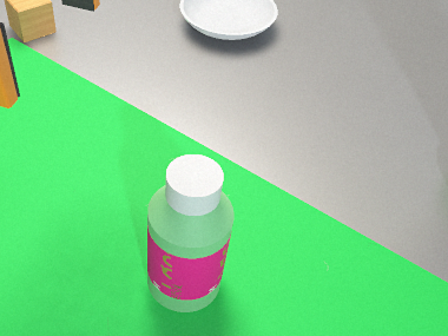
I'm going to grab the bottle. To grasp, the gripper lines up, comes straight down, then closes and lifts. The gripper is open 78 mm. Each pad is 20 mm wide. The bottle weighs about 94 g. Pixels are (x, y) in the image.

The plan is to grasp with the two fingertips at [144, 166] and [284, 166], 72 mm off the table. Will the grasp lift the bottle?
No
